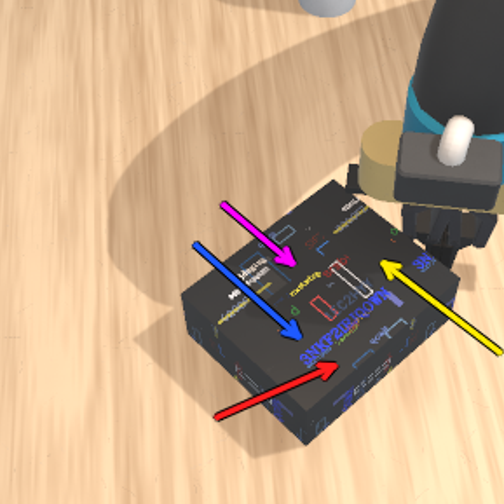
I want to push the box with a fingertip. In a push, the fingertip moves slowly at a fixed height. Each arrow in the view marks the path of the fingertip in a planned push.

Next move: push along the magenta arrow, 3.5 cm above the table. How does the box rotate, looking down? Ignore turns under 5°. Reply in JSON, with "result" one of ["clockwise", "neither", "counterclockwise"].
{"result": "neither"}
